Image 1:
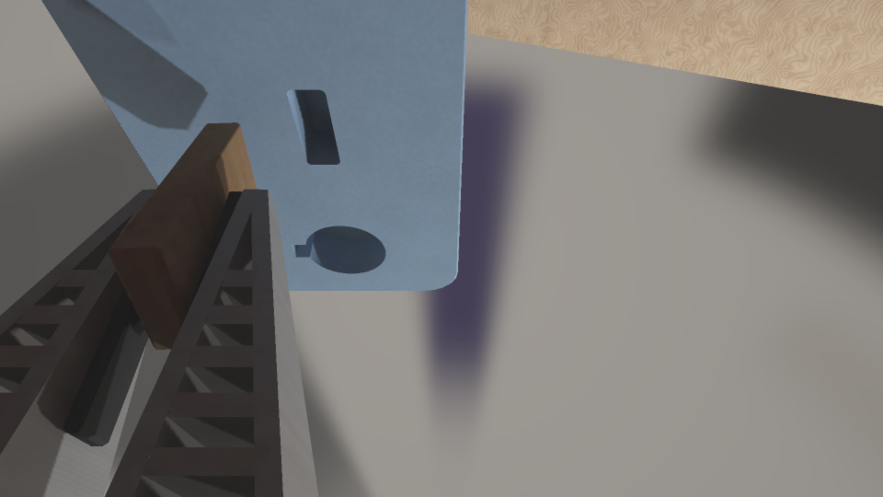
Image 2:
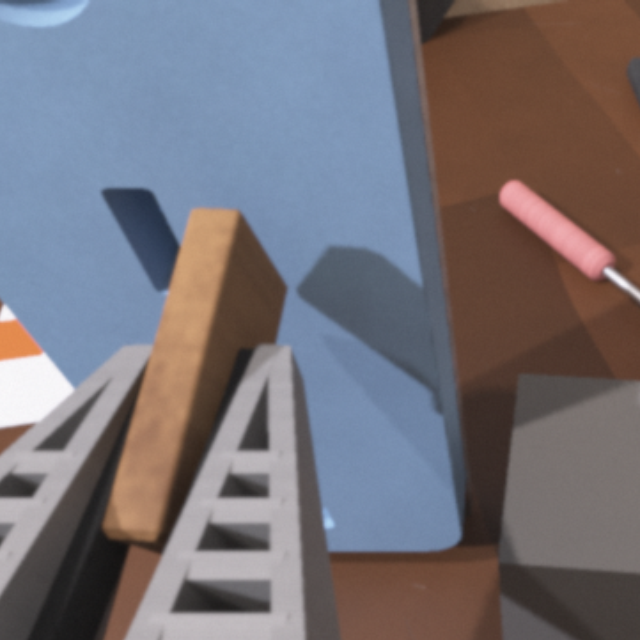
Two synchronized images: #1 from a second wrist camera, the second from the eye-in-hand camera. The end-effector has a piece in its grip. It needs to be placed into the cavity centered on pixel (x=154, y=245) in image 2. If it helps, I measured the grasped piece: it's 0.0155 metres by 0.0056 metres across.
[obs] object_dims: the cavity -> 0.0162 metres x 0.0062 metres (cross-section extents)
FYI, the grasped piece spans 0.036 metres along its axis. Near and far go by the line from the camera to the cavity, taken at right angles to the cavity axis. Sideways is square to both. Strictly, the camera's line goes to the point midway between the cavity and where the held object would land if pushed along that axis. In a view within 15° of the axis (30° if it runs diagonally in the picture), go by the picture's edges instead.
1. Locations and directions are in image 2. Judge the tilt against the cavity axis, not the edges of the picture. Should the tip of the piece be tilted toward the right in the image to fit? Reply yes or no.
yes
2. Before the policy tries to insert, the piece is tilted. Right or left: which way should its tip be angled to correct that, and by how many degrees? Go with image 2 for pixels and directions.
Right, 6.9 degrees
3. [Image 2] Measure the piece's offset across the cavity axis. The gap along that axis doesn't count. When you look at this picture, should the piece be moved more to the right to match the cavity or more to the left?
left
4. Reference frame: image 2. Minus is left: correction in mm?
-8.8 mm
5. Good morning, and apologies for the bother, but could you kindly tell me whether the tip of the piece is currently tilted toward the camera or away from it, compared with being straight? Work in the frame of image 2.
Toward
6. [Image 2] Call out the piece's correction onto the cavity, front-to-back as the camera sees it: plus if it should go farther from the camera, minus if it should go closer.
+10.9 mm
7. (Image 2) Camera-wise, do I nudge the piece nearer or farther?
farther
